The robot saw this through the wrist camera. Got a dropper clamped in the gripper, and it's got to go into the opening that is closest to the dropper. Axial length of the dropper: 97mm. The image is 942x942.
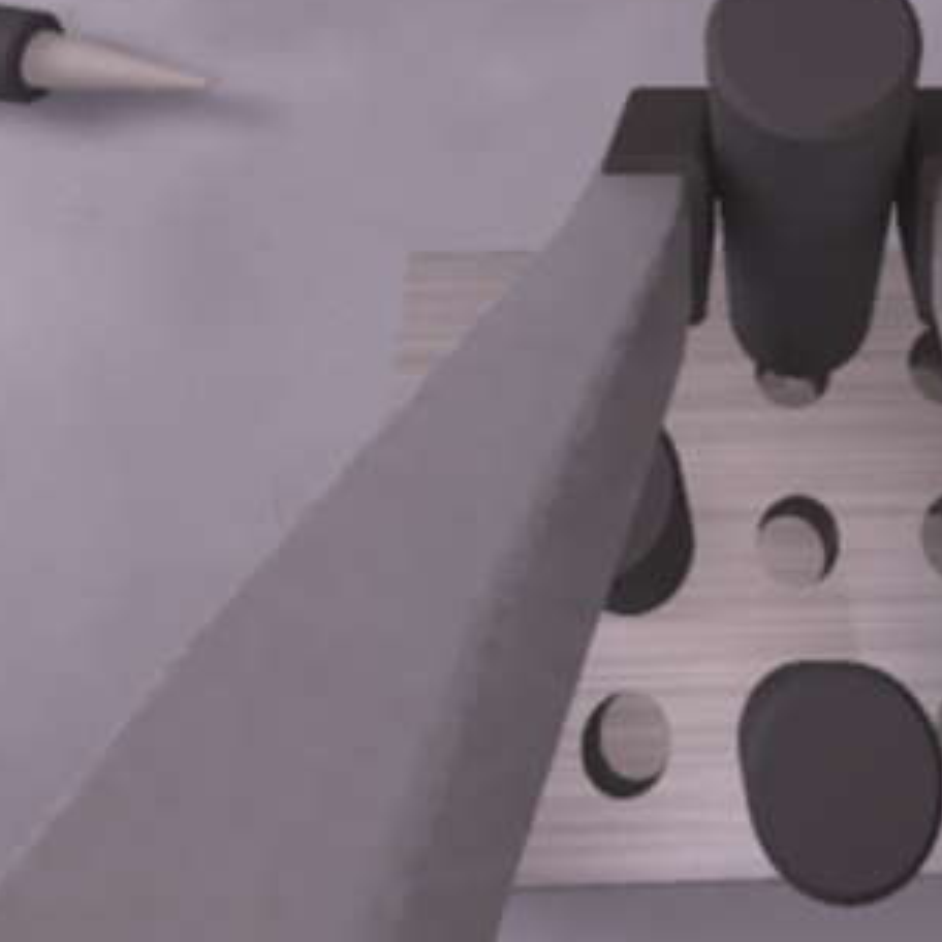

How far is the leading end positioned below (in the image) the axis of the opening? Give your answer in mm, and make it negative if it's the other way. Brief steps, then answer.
Leading end at (796, 382), opening at (793, 367)
Gap along the axis ≈ 8.6 mm
Pushed straight in, it lands at (793, 393)
Its miss has a component of 26.4 px down in the image
Scale that way ≈ 7.1 px/mm
Offset = 26.4 / 7.1 = 3.7 mm
Answer: 3.7

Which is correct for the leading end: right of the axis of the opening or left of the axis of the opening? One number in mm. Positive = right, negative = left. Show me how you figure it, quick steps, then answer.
Leading end at (796, 382), opening at (793, 367)
Gap along the axis ≈ 8.6 mm
Pushed straight in, it lands at (793, 393)
Its miss has a component of 0.3 px right
Scale that way ≈ 6.74 px/mm
Offset = 0.3 / 6.74 = 0.0 mm
Answer: 0.0

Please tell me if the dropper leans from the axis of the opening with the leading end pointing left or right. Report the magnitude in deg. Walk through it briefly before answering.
Leading end at (796, 382)
50 mm back along its center line: (803, 252)
If it were straight, that would be at (820, 294)
The difference has a component of 16.7 px left
At about 9.2 px/mm, that's 16.7 / 9.2 = 1.8 mm
Its back end leans asin(1.8 / 50) = 2° that way, so its leading end points right
Answer: Right, 2°

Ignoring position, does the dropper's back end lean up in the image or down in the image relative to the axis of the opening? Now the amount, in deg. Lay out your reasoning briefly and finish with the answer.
Leading end at (796, 382)
50 mm back along its center line: (803, 252)
If it were straight, that would be at (820, 294)
The difference has a component of 42.7 px up in the image
At about 9.29 px/mm, that's 42.7 / 9.29 = 4.6 mm
Its back end leans asin(4.6 / 50) = 5° that way, so its leading end points down in the image
Answer: Up, 5°
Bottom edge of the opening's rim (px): (793, 409)
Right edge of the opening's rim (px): (832, 367)
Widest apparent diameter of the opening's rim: 82 px
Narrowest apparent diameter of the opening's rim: 78 px
